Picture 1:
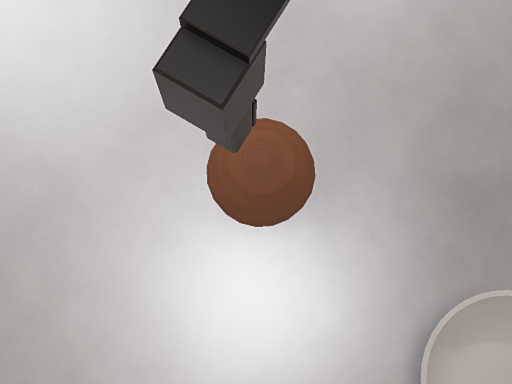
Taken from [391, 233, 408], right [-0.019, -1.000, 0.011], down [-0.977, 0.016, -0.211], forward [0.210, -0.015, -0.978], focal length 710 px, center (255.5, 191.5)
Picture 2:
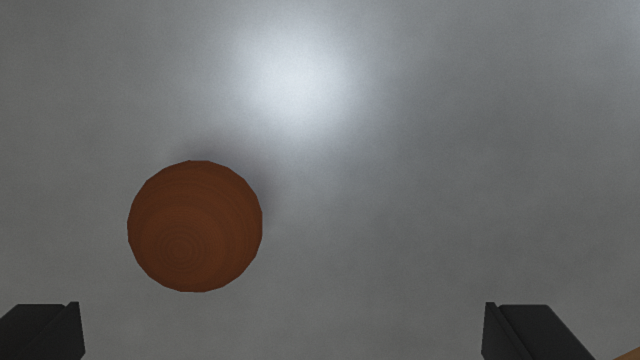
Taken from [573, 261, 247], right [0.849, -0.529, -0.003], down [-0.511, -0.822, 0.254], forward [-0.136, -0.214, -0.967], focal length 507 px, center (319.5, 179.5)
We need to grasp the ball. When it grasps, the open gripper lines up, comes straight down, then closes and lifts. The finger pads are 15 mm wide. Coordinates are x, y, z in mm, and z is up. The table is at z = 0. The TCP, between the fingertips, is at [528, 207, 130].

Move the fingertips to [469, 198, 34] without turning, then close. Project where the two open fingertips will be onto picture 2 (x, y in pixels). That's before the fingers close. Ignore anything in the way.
[90, 290] and [314, 291]

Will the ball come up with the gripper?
No

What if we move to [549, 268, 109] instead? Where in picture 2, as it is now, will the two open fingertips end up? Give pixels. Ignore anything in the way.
[38, 71] and [425, 71]

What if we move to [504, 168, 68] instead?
[167, 346] and [425, 346]

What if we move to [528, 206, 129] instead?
[88, 329] and [484, 330]

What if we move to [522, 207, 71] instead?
[142, 249] and [419, 249]

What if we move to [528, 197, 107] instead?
[138, 312] and [474, 312]
